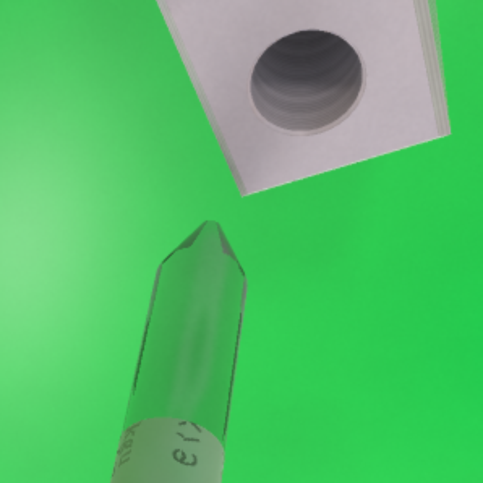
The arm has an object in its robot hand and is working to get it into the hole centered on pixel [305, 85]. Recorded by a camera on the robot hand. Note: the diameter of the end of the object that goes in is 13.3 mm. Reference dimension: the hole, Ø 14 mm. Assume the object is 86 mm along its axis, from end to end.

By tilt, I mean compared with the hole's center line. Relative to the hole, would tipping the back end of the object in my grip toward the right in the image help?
Yes

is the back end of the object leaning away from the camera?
no

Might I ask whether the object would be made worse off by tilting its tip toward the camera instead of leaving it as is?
No

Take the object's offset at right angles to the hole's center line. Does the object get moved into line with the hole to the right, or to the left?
right

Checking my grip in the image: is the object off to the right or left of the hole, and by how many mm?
Left, 12.4 mm

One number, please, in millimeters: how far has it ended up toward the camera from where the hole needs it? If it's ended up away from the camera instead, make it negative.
-21.9 mm

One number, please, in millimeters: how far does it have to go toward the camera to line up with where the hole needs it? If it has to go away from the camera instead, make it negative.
+21.9 mm

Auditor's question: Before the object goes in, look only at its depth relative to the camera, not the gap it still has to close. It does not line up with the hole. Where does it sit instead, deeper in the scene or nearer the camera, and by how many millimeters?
Deeper in the scene, 21.9 mm
